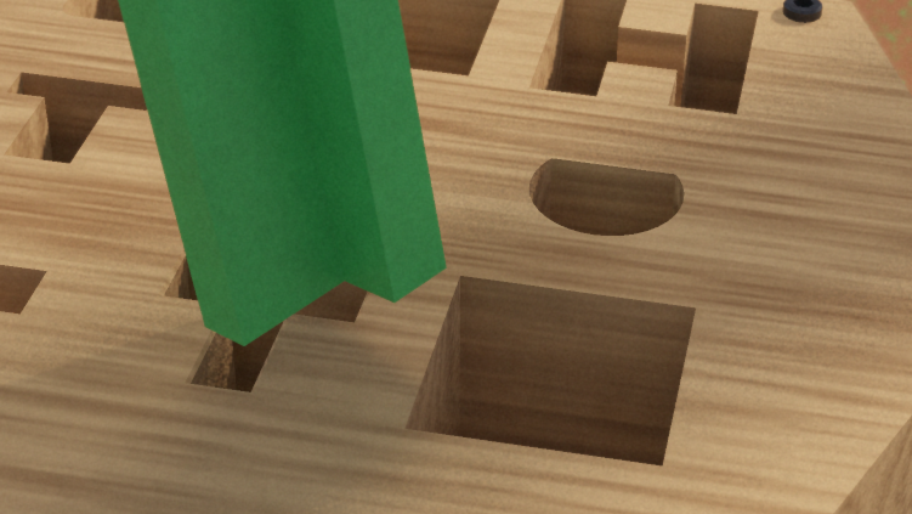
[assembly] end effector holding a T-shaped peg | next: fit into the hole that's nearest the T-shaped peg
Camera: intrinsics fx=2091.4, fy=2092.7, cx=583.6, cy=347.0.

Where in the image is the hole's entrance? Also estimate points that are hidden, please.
(250,322)
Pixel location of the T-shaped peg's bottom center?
(302,286)
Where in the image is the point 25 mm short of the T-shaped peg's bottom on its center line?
(252,67)
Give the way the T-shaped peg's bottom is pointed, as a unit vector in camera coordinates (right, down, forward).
[0.11, 0.81, 0.57]
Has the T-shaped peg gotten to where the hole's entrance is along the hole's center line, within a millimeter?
No
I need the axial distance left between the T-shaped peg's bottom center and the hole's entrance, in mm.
9.5 mm
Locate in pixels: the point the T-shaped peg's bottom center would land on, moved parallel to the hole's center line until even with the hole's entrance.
(306,358)
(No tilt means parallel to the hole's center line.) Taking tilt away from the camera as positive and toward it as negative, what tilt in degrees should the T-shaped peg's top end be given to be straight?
-4.9°
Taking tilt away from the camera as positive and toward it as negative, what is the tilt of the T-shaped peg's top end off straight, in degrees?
+4.9°
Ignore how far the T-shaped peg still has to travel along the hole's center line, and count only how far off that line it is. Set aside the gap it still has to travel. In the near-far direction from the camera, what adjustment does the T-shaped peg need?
Move it farther from the camera.
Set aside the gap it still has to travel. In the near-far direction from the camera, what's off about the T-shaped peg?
It's too near the camera.
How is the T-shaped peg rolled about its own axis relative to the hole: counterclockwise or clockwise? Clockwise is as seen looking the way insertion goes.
Clockwise
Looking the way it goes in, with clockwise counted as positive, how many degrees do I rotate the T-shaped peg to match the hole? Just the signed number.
-32.0
